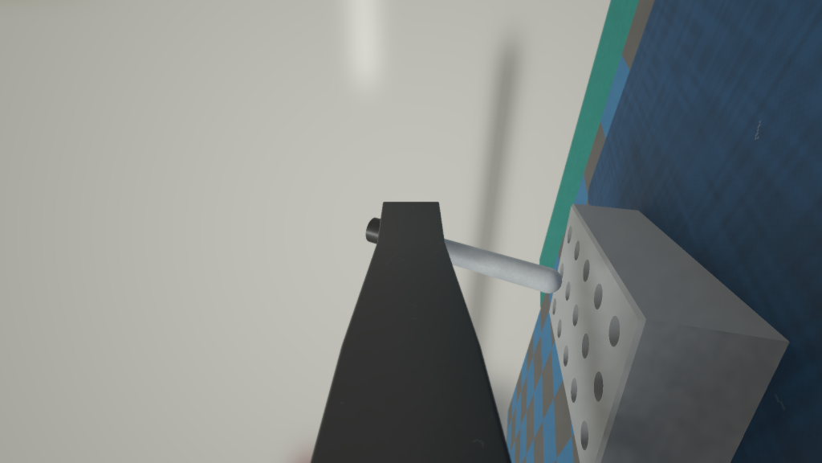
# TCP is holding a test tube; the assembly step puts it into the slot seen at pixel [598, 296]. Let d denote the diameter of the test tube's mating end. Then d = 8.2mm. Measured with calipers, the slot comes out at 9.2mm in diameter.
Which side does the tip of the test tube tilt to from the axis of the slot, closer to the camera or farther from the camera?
Closer
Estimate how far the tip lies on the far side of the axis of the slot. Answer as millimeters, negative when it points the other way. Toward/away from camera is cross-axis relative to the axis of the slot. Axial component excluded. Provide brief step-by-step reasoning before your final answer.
Tip at [561, 284], slot at [598, 296]
Gap along the axis ≈ 16.2 mm
Pushed straight in, it lands at [616, 292]
Its miss has a component of 18.2 px closer to the camera
Scale that way ≈ 1.0 px/mm
Offset = 18.2 / 1.0 = 18.2 mm
So: -18.2
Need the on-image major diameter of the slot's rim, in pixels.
26 px
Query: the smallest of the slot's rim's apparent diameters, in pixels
8 px
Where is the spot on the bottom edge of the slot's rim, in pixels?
[596, 309]
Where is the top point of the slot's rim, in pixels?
[599, 283]
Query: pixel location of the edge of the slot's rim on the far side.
[594, 295]
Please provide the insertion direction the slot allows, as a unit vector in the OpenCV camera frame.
[0.97, 0.12, -0.20]
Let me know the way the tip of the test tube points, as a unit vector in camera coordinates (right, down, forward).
[0.89, 0.25, -0.39]
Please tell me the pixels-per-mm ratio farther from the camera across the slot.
0.9
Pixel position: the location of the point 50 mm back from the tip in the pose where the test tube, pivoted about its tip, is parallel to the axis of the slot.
[408, 261]
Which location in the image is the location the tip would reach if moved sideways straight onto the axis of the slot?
[550, 289]
